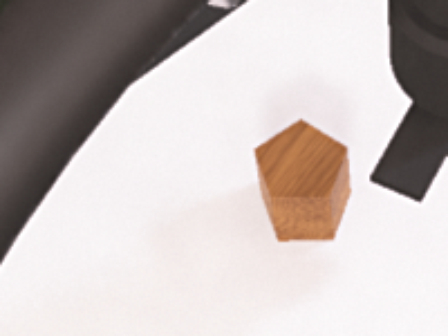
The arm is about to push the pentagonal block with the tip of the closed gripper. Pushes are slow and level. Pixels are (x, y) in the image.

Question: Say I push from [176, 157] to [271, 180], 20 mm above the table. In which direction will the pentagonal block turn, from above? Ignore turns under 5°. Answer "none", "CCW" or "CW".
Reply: none
